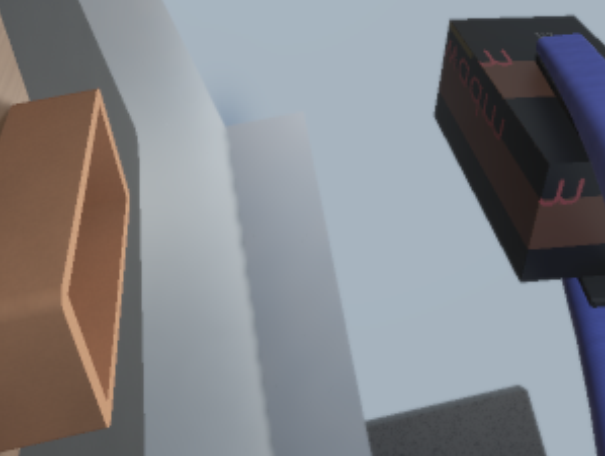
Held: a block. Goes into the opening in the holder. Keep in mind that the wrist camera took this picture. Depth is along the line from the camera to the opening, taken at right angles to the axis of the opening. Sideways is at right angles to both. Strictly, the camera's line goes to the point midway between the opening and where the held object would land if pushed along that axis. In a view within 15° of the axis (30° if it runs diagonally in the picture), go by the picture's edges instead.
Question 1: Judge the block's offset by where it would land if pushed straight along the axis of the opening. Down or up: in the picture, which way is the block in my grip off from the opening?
up
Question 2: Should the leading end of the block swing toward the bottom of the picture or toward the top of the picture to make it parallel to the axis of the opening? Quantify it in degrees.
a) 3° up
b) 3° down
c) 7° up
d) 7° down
d
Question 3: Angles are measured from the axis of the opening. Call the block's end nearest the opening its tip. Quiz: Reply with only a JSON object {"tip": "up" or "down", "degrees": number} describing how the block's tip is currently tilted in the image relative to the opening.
{"tip": "up", "degrees": 7}
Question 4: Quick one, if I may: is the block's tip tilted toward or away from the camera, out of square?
Toward
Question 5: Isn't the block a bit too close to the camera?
Yes
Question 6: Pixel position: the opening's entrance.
[103, 236]
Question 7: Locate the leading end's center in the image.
[480, 135]
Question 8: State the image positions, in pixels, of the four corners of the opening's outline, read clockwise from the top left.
[99, 104], [126, 197], [107, 403], [67, 294]
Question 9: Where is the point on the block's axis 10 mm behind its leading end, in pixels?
[527, 133]
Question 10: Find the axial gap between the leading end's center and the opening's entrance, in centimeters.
7.6
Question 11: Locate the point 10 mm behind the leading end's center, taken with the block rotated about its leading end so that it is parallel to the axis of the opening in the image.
[528, 126]
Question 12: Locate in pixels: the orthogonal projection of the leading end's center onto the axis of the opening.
[480, 158]
